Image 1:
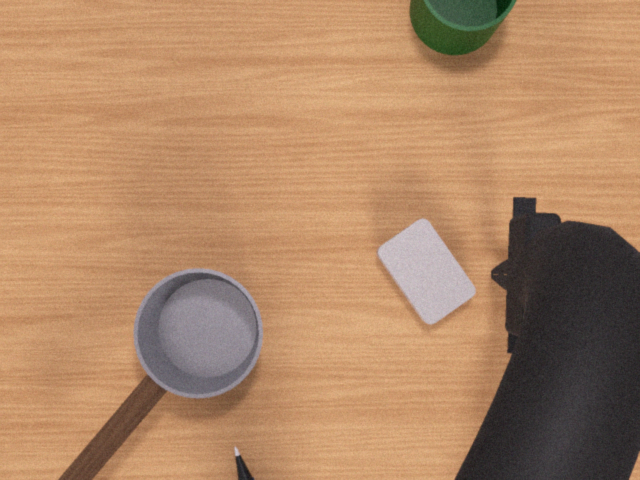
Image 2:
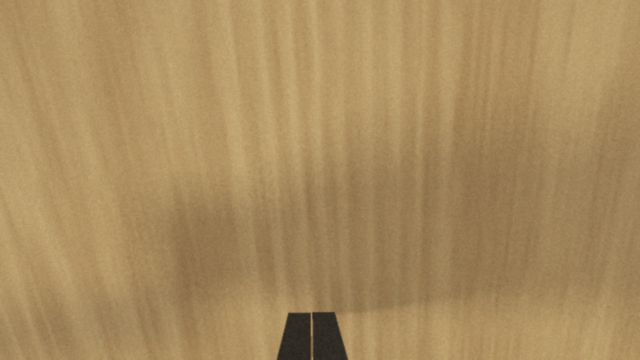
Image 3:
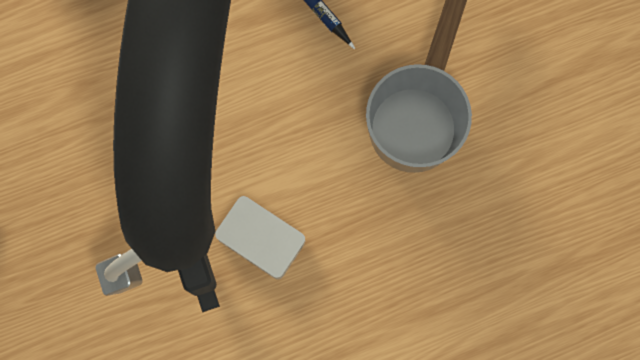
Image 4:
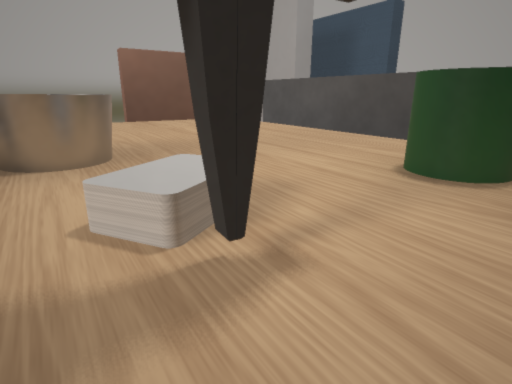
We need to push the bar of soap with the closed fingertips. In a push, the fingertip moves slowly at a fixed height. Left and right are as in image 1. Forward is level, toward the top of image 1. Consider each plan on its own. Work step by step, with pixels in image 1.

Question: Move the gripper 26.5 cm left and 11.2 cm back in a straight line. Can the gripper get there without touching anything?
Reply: Path of the gripper's tip: (497, 274) to (208, 397)
Height above the table: 1.1 cm to 1.1 cm
After 1.9 cm, a finger hits the bar of soap at (474, 288).
Answer: No

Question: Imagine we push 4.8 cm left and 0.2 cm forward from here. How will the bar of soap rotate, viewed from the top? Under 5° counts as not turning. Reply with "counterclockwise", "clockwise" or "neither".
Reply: Center of mass: (425, 271)
Path: (497, 274) to (444, 271)
The line of the push goes through the center of mass.
The fingertip meets that side 37° from head-on, so it slides along it, and the force ends up left of the center of mass.
That turns it clockwise.
Answer: clockwise

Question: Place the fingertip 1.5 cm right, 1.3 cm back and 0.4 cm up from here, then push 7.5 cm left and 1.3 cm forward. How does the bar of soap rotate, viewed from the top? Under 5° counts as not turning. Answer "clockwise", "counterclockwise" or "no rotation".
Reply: Center of mass: (425, 271)
Path: (515, 288) to (433, 274)
Looking along the push, its line passes 0.1 cm left of the center of mass.
The fingertip meets that side 45° from head-on, so it slides along it, and the force ends up left of the center of mass.
That turns it clockwise.
Answer: clockwise

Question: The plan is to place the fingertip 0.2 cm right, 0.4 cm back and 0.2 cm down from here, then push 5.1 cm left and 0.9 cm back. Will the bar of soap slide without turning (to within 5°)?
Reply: Center of mass: (425, 271)
Path: (499, 278) to (443, 288)
Looking along the push, its line passes 1.9 cm left of the center of mass.
Pushing on the left turns it clockwise.
Answer: No

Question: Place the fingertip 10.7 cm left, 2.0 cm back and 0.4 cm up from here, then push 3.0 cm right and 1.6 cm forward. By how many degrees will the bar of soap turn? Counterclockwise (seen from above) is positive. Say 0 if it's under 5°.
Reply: Center of mass: (425, 271)
Path: (381, 296) to (413, 278)
The line of the push goes through the center of mass.
That leaves almost no lever to turn it.
Answer: 0

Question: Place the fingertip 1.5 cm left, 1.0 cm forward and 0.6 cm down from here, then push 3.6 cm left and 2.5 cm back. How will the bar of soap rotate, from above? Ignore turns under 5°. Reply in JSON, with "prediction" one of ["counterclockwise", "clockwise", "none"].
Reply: Center of mass: (425, 271)
Path: (480, 263) to (441, 290)
Looking along the push, its line passes 2.4 cm left of the center of mass.
Pushing on the left turns it clockwise.
Answer: {"prediction": "clockwise"}

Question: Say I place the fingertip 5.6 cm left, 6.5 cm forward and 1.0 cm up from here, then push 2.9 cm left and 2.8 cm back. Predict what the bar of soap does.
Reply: Center of mass: (425, 271)
Path: (437, 202) to (405, 233)
Looking along the push, its line passes 3.8 cm right of the center of mass.
Pushing on the right turns it counterclockwise.
Answer: It slides, and turns counterclockwise by about 20° (seen from above).

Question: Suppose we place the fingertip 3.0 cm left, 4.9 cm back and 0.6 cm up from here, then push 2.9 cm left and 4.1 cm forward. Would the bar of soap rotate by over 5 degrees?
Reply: Center of mass: (425, 271)
Path: (466, 328) to (434, 282)
Looking along the push, its line passes 0.1 cm right of the center of mass.
That leaves almost no lever to turn it.
Answer: No.
